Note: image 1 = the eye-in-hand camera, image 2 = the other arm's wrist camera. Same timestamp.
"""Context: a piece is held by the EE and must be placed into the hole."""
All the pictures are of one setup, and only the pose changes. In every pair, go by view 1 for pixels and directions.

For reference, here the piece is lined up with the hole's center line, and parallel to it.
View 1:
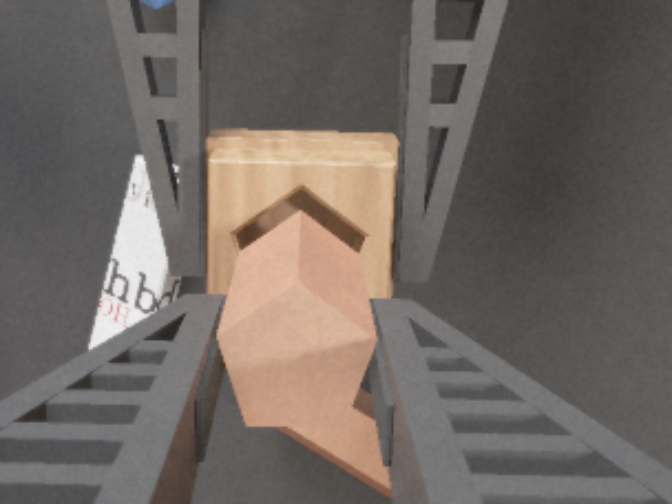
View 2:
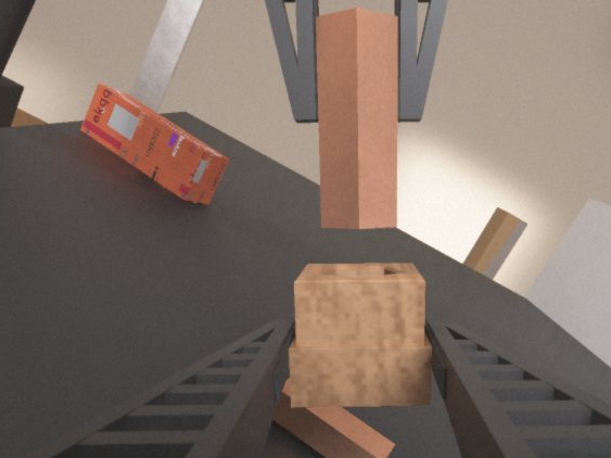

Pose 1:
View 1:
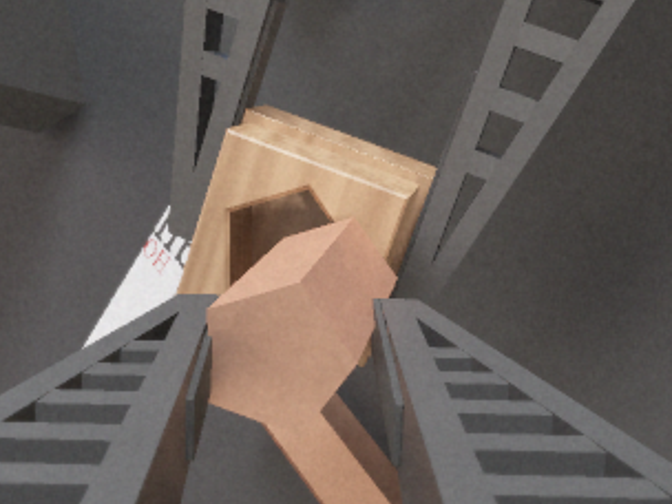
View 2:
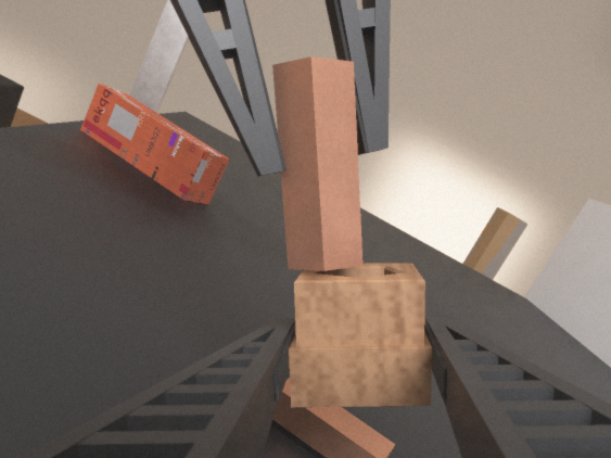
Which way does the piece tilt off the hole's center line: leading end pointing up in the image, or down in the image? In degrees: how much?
up, 1°
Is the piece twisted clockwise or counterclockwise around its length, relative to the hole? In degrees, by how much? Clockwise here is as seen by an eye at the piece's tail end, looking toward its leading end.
counterclockwise, 1°
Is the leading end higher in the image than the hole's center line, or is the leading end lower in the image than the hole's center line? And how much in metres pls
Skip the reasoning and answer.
lower, 0.0022 m
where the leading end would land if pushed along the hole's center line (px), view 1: [336, 274]
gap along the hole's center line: 0.0013 m

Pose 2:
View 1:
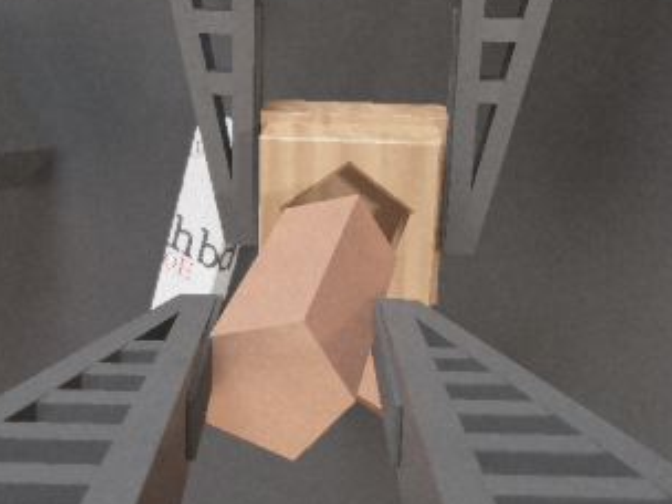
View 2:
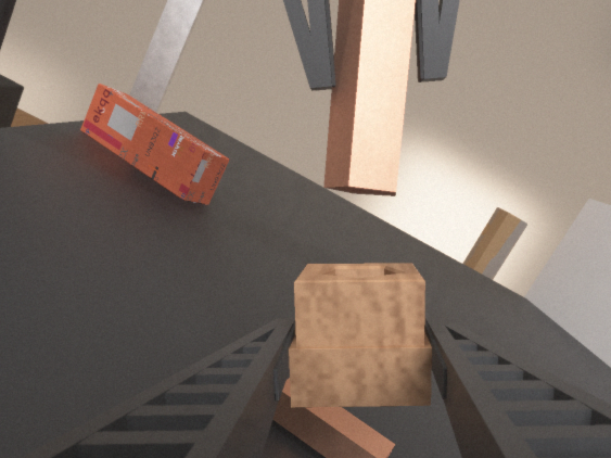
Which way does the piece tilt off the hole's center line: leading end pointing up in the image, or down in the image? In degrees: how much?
up, 5°
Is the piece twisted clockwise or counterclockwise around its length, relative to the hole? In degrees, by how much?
clockwise, 21°
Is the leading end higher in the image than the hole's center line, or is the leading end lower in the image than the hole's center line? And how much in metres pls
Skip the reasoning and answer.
higher, 0.0020 m
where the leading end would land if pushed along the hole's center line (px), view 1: [340, 219]
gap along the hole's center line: 0.0181 m

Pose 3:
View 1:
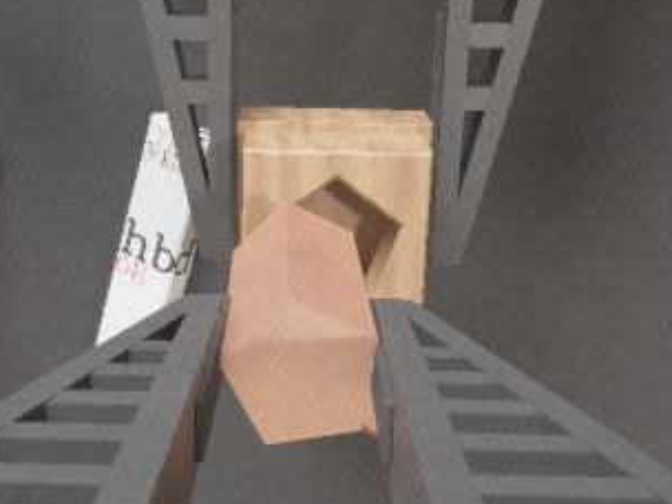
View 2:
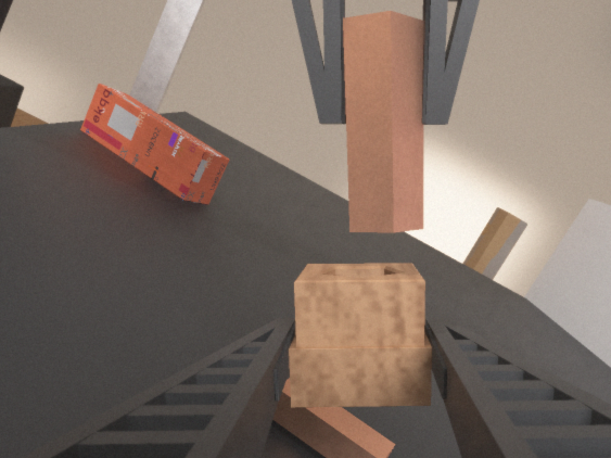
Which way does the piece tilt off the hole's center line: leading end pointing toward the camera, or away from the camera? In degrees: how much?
0°
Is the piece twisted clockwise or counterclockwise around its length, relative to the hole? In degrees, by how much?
counterclockwise, 10°
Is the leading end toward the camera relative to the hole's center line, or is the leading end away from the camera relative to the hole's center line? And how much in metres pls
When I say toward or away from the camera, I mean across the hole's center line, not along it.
toward, 0.0011 m
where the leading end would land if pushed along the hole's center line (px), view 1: [295, 242]
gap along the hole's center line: 0.0095 m

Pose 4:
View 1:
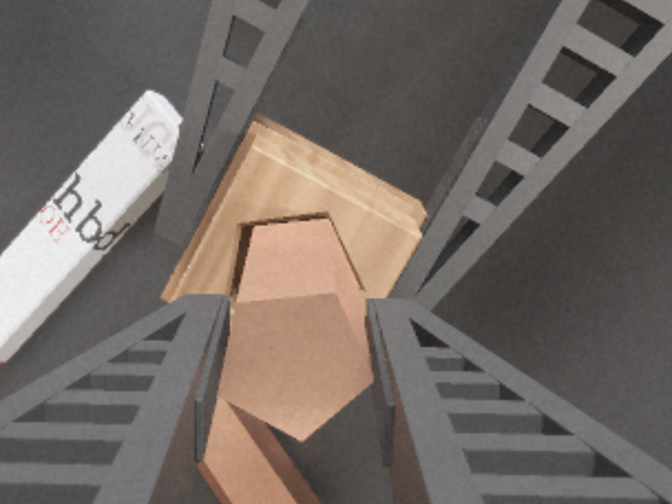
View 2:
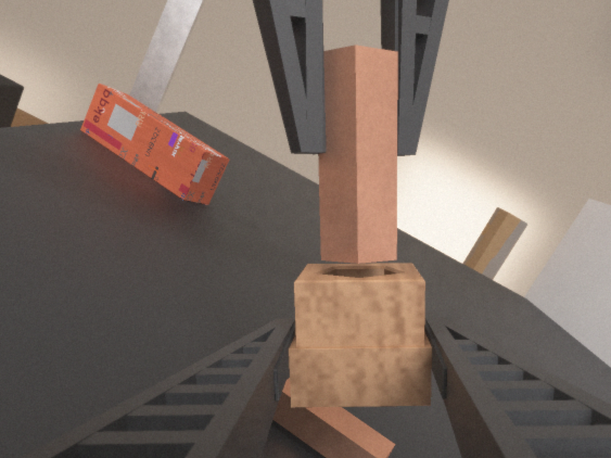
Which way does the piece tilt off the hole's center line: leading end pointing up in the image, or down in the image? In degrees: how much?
0°
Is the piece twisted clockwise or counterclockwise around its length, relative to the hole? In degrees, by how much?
clockwise, 2°
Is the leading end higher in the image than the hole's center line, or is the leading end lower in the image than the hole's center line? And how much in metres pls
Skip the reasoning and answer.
higher, 0.0015 m
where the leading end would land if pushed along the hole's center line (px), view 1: [297, 267]
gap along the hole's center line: 0.0031 m
